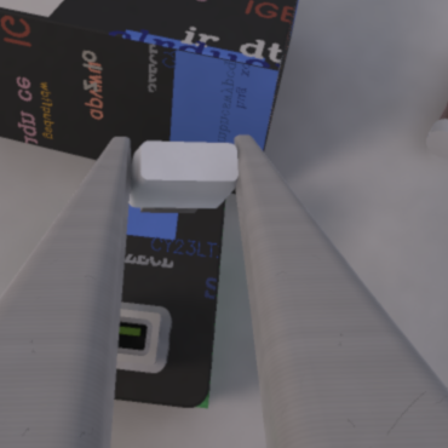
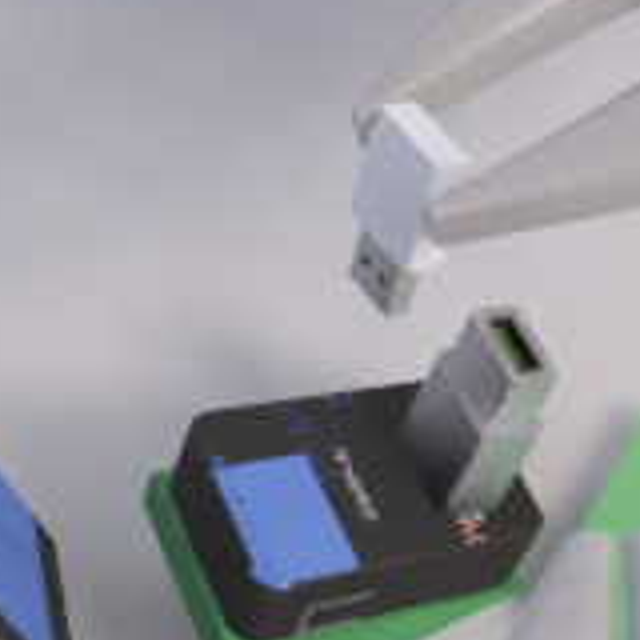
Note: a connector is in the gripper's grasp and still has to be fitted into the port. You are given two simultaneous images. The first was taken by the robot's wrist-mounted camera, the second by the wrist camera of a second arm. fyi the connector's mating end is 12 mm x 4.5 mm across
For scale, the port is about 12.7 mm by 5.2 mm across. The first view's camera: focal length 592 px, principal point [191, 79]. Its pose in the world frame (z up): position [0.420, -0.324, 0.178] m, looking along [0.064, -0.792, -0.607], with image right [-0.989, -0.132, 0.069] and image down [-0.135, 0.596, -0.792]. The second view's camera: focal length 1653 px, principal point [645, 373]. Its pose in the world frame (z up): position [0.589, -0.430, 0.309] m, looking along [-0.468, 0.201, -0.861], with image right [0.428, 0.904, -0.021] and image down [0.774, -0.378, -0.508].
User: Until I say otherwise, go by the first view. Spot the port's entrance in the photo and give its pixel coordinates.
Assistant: [116, 334]
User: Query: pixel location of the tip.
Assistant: [167, 202]
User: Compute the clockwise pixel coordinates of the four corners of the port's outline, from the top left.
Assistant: [89, 317], [147, 324], [144, 351], [85, 344]
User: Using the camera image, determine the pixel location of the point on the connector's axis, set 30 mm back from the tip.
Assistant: [187, 165]
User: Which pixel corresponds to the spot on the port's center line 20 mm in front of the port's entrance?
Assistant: [106, 332]
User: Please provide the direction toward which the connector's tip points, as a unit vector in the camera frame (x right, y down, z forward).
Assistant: [-0.15, 0.40, 0.90]
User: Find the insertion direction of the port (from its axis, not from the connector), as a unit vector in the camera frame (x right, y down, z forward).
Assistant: [-0.02, 0.41, 0.91]
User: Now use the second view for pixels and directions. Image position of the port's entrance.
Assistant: [515, 344]
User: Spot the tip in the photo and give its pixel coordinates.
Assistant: [377, 294]
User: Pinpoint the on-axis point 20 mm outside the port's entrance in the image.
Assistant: [556, 267]
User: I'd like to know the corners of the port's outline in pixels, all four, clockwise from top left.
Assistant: [487, 319], [511, 316], [542, 369], [518, 372]
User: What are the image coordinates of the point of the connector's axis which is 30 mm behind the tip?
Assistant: [421, 147]
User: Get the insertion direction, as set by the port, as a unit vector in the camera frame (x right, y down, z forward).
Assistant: [-0.40, 0.65, 0.65]
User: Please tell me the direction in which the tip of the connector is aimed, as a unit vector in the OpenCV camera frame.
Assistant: [-0.33, 0.74, 0.59]
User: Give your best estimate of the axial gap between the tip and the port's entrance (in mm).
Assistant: 9 mm
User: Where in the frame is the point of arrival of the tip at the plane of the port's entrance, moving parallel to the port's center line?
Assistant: [362, 328]
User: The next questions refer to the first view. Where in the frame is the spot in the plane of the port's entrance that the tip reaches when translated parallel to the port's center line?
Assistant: [168, 210]
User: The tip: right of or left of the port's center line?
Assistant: right
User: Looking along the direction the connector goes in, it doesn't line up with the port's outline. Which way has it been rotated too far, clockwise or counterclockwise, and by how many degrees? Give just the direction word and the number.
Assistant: counterclockwise 7
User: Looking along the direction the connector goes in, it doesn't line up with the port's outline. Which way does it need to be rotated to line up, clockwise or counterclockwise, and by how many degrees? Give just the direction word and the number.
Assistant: clockwise 7
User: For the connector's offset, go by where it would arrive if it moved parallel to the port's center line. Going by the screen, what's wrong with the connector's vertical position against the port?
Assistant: It's high
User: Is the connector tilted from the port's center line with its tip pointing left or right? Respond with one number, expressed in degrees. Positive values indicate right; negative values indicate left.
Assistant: -8
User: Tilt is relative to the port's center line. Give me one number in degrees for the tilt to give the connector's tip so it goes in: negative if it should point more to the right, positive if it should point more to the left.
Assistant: -8°
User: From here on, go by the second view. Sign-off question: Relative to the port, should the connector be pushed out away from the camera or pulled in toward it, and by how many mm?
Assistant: Out away from the camera, 13 mm
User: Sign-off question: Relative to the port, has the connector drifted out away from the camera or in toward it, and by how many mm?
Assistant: In toward the camera, 13 mm
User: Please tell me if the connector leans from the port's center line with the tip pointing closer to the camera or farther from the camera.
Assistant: closer
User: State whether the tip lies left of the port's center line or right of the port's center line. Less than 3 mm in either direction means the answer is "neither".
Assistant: left
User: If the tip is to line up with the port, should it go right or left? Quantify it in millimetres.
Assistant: right, 25 mm
